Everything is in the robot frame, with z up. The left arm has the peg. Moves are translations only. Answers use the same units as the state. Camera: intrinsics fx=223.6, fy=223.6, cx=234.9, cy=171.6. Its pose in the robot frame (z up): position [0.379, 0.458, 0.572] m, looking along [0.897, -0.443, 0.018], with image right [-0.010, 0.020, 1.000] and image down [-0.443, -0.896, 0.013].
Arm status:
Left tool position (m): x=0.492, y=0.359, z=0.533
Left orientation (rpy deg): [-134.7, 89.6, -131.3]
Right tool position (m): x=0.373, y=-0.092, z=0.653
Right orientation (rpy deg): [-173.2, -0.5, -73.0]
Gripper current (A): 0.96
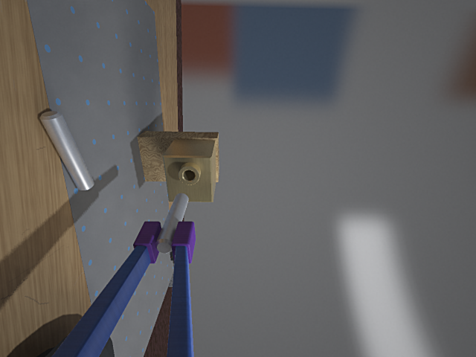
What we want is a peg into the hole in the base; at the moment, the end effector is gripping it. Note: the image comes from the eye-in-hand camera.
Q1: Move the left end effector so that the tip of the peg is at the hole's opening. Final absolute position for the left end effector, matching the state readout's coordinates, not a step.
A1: x=0.535, y=0.357, z=0.531
